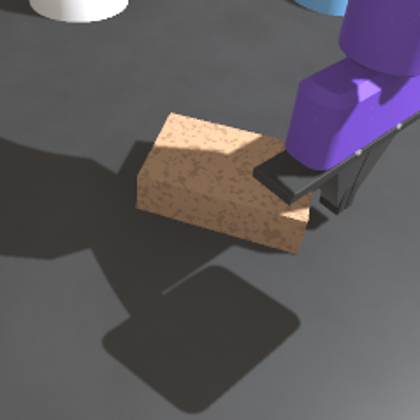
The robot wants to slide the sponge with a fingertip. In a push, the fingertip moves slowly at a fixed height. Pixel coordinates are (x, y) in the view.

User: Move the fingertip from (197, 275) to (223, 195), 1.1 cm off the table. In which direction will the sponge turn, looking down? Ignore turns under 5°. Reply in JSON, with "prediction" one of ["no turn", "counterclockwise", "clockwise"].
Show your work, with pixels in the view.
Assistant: In the view, it goes mostly up.
The center of mass is at (229, 177).
The push's line passes through the center of mass.
Pushing up, through the center of mass, slides it with almost no turn.
Answer: {"prediction": "no turn"}
